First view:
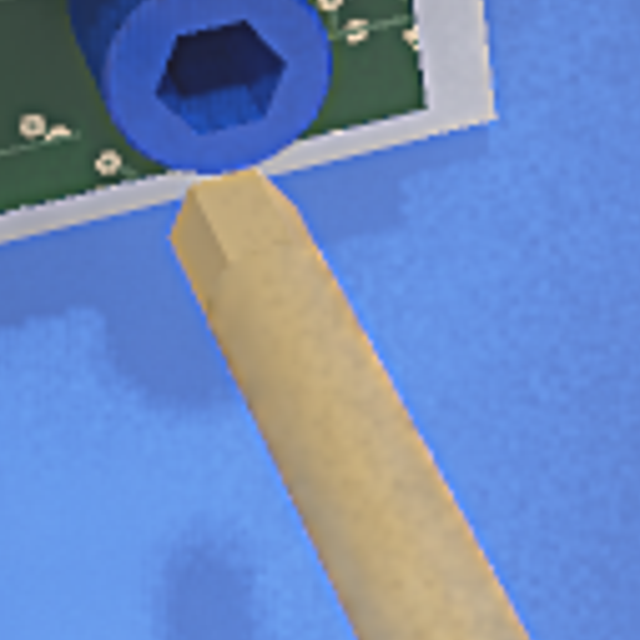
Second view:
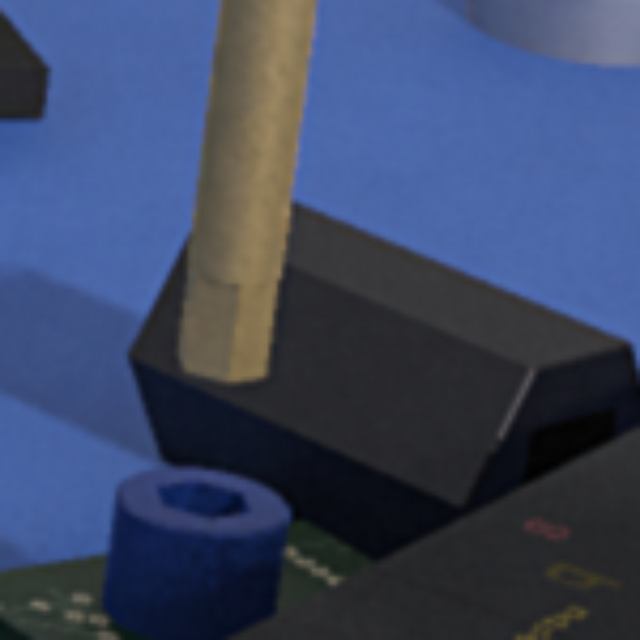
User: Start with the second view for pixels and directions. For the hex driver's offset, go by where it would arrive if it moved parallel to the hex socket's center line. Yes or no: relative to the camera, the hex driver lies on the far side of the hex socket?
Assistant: Yes

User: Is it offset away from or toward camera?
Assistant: Away
